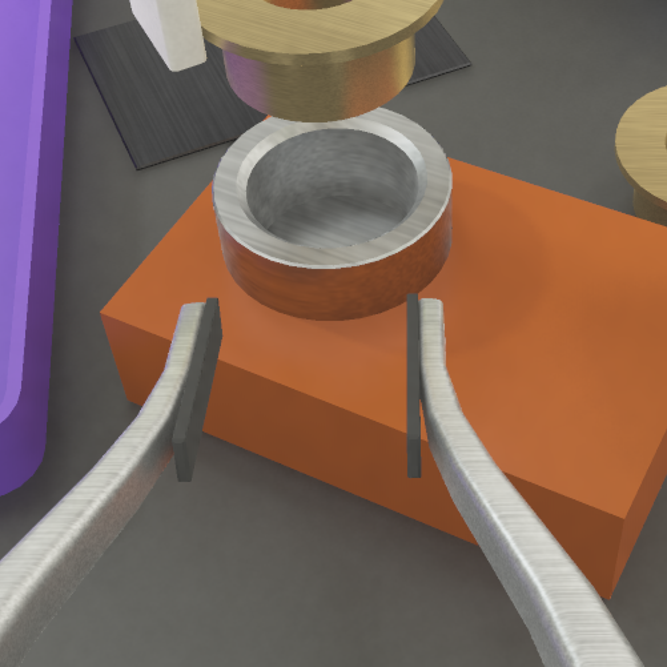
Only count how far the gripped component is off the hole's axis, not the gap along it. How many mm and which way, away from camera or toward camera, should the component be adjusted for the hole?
2.4 mm away from the camera.

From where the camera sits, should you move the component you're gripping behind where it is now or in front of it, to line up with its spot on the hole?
Behind
